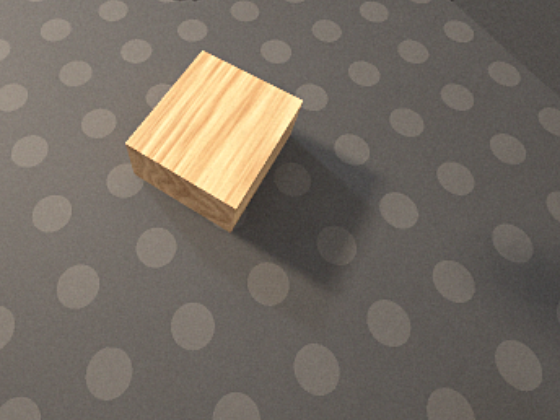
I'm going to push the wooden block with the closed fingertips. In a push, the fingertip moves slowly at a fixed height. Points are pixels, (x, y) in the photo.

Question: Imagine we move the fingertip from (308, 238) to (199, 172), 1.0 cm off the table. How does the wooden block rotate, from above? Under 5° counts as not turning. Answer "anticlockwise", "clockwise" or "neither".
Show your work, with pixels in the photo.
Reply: In the photo, it goes mostly left.
The center of mass is at (215, 138). Projected to the push's height, it's at (215, 143).
The push's line passes below the center of mass.
Pushing left, below the center of mass, turns it clockwise.
Answer: clockwise
